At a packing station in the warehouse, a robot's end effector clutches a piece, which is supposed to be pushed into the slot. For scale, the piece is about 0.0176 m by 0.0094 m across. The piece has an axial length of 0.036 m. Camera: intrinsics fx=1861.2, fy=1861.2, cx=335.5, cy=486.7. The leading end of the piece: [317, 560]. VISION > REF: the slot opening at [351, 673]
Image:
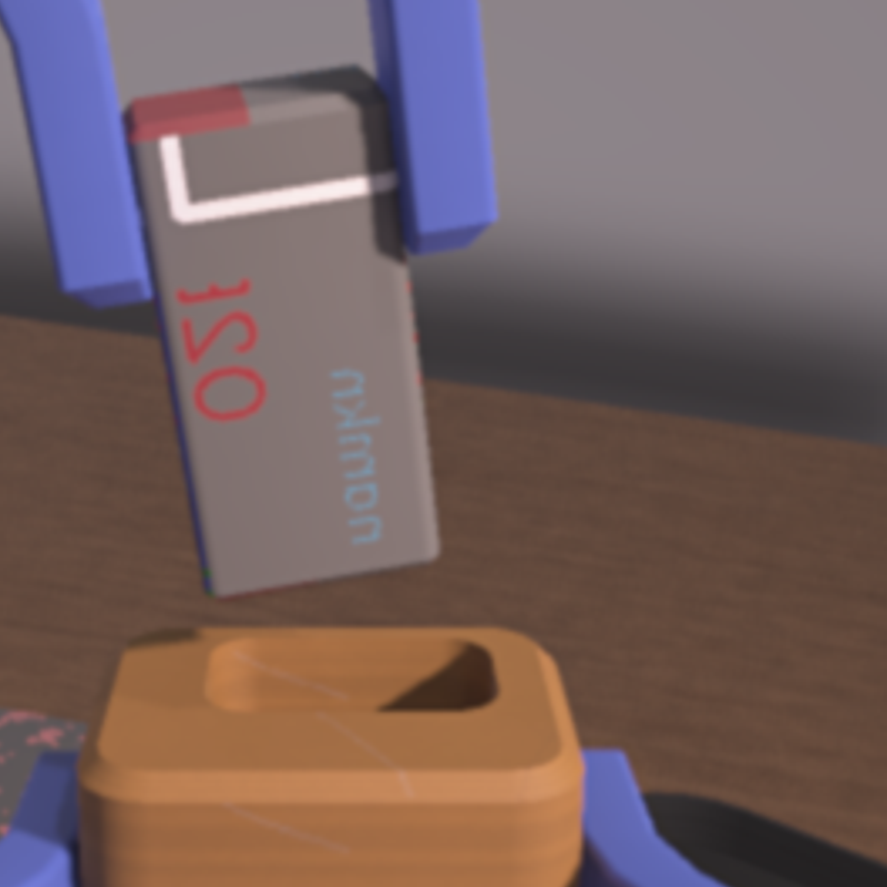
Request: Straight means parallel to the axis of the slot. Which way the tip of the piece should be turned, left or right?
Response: It should be turned to the left.

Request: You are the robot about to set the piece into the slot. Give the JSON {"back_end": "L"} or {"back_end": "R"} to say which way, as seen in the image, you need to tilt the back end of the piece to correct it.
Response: {"back_end": "R"}

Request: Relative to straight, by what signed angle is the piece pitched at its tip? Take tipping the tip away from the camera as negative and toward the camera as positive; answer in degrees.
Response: -8°

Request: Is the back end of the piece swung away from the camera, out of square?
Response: No

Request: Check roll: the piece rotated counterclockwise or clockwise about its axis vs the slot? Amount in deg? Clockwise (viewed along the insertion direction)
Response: 7° counterclockwise

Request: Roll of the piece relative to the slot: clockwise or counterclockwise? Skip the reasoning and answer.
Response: counterclockwise

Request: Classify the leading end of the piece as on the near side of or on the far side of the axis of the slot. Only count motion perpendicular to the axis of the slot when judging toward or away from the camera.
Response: near side

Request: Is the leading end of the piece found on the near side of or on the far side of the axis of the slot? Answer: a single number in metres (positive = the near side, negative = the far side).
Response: 0.0057

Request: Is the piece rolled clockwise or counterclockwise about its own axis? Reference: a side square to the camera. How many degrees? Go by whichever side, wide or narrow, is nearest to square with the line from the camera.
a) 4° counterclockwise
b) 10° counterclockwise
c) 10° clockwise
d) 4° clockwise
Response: a
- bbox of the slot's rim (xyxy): [205, 637, 499, 712]
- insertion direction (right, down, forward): [0.00, 0.95, 0.30]
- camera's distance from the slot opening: 14.9 cm
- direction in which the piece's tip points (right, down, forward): [0.12, 0.89, 0.43]
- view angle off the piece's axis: 62°
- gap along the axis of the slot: 0.0116 m
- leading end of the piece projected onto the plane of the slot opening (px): [317, 702]
